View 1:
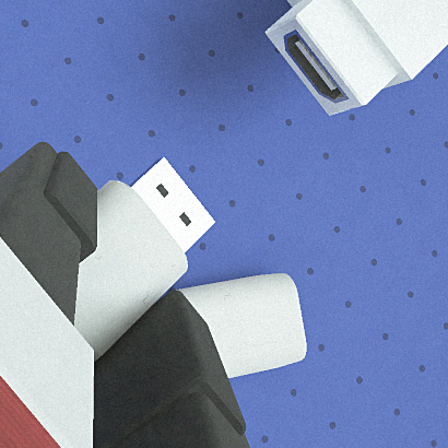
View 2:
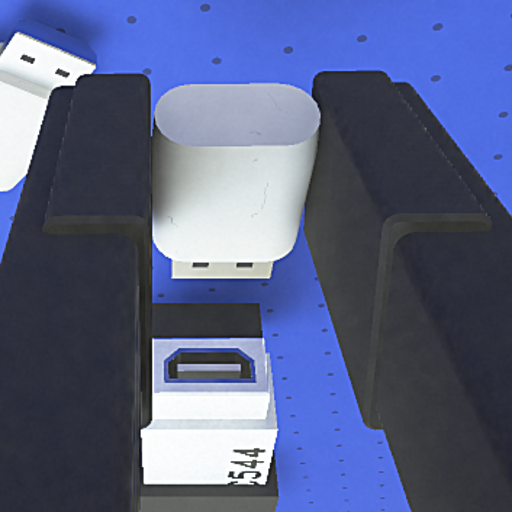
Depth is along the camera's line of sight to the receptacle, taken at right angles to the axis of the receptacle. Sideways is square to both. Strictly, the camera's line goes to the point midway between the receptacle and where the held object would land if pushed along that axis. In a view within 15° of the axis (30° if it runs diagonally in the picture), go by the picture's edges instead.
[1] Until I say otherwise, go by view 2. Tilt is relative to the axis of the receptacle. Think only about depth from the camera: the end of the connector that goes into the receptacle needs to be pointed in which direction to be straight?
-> Toward the camera

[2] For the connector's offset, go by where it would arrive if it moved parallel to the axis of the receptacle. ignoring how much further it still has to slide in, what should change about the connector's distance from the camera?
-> make it farther

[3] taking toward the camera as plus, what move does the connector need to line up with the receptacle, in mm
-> -2.6 mm

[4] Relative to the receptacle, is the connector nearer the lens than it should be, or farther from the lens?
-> Nearer
